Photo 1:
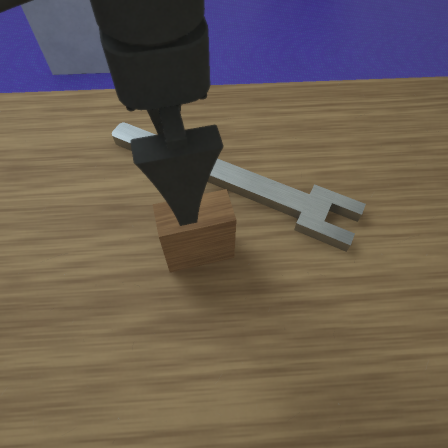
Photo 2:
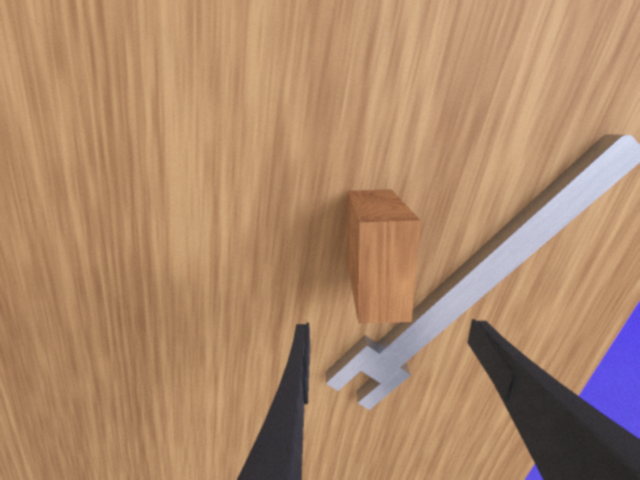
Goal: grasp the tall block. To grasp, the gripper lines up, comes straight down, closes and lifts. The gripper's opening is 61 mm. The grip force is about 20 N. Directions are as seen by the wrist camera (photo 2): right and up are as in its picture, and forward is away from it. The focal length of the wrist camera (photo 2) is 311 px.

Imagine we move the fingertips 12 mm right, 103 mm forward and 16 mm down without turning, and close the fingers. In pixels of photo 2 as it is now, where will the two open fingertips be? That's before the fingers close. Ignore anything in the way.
[331, 312] and [416, 310]

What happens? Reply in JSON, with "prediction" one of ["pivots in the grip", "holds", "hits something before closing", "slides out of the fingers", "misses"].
{"prediction": "misses"}
